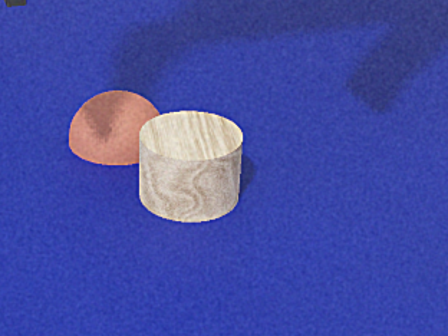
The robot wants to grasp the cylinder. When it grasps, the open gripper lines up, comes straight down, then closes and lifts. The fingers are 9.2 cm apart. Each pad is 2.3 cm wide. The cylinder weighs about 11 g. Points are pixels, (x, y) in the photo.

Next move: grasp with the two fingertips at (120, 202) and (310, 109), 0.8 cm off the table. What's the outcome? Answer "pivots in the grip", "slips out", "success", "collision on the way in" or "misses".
success
